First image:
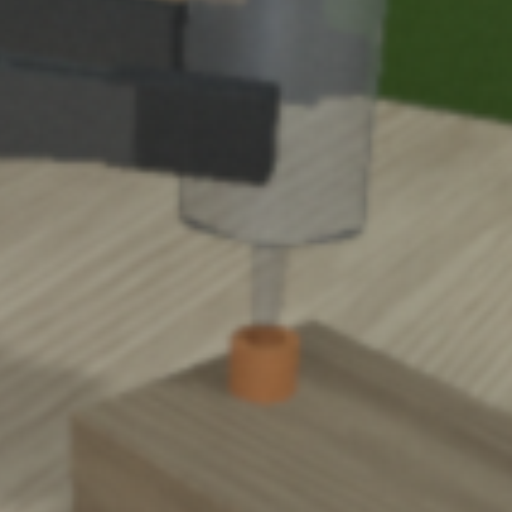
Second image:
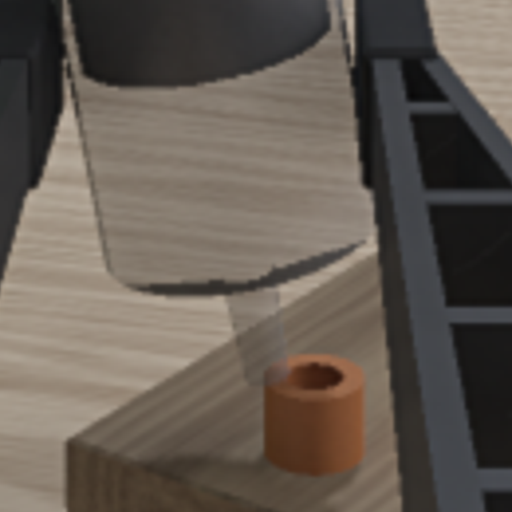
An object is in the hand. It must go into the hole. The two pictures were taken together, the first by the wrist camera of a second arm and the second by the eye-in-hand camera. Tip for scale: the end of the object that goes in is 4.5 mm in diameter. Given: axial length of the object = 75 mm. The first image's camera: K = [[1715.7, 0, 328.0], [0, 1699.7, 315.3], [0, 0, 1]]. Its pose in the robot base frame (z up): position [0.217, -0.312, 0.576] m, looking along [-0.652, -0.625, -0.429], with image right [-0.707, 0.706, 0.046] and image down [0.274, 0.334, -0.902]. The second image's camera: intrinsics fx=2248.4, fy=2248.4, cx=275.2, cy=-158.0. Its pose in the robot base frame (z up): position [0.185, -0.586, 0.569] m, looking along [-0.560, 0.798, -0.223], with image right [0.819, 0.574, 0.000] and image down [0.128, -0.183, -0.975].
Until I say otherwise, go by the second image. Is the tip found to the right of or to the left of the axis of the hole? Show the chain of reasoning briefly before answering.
Tip at (267, 375), hole at (314, 376)
Gap along the axis ≈ 0.5 mm
Pushed straight in, it lands at (267, 380)
Its miss has a component of 47.2 px to the left
Scale that way ≈ 12.14 px/mm
Offset = 47.2 / 12.14 = 3.9 mm
Answer: left
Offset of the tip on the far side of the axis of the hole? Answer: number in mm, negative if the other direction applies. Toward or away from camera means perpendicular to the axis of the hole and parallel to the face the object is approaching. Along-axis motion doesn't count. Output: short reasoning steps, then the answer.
The second image: tip at (267, 375), hole at (314, 376)
The first image: tip at (265, 320), hole at (264, 338)
Let g be the gap along the axis, d the offset away from the second image's camera, and s the offset to the right in the second image
s ≈ -3.9 mm
In the second image it looks 0.0 mm out along the axis: 0.9 g + 0.44 d + 0.01 s = 0.0
In the first image it looks 0.0 mm across the axis (right is positive): 0.98 d - 0.2 s = 0.0
Solving: g = 0.4 mm, d = -0.8 mm
Answer: -0.8
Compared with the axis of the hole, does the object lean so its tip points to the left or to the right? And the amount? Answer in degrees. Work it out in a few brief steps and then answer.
Tip at (267, 375)
30 mm back along its center line: (203, 31)
If it were straight, that would be at (266, 26)
The difference has a component of 62.8 px to the left
At about 12.63 px/mm, that's 62.8 / 12.63 = 5.0 mm
Its upper end leans asin(5.0 / 30) = 10° that way, so its tip points to the right
Answer: 10° right
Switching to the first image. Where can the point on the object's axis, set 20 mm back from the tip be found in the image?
(275, 160)
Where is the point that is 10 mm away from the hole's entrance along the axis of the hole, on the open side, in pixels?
(267, 262)
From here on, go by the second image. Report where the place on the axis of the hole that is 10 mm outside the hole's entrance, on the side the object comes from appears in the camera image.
(314, 263)
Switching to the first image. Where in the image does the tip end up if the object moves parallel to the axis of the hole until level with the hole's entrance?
(264, 323)
